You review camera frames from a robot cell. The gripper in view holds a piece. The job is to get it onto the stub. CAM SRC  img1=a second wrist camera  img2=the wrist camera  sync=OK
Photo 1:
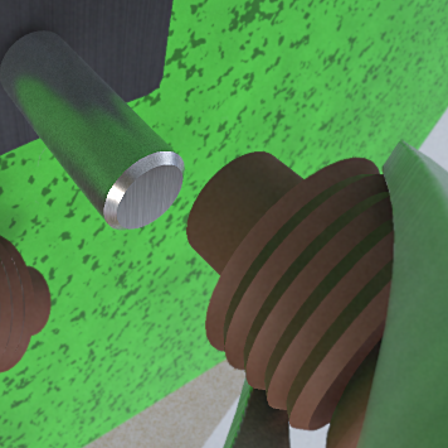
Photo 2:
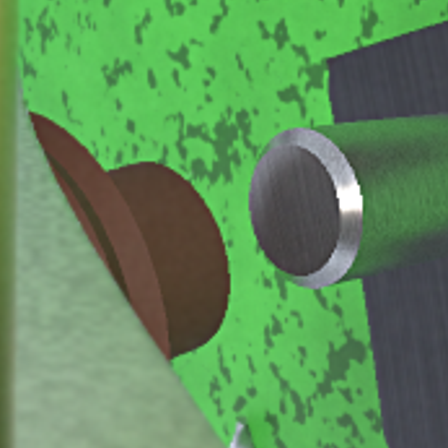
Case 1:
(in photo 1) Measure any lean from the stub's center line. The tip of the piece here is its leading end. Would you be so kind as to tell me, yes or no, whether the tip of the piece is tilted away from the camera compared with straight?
Yes

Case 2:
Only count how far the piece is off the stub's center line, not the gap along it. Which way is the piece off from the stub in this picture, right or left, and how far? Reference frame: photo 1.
Right, 12.1 mm

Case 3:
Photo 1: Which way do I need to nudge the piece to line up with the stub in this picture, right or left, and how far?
Left, 12.1 mm

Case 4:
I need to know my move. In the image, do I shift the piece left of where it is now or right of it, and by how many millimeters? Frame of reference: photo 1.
Left of it, 12.1 mm

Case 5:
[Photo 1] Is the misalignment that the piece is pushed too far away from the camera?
Yes
